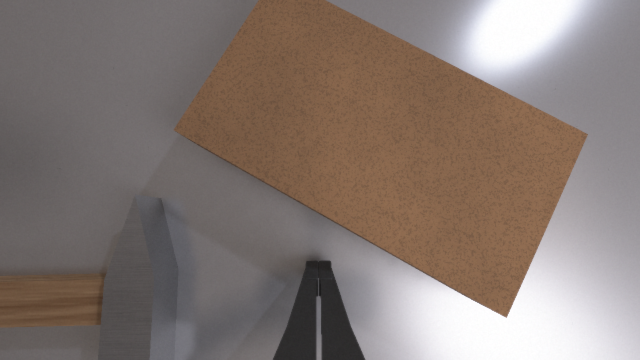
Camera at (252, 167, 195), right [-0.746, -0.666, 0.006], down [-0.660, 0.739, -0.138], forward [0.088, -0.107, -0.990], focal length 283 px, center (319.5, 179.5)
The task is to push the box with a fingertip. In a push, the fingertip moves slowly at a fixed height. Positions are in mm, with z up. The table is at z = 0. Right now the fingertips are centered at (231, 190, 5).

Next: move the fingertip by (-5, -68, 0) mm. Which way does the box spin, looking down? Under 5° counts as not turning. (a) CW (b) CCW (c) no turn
b
